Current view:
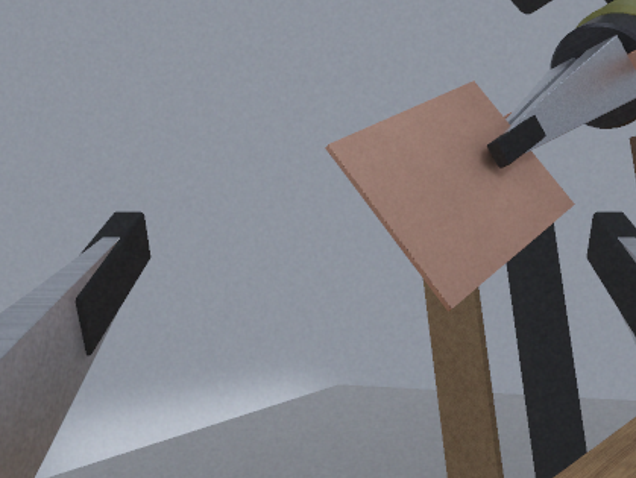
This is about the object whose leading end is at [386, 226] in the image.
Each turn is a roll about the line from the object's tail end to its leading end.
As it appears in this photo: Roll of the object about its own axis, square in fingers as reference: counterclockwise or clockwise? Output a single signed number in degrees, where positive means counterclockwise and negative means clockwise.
14

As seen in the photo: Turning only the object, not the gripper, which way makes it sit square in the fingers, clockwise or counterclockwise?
clockwise
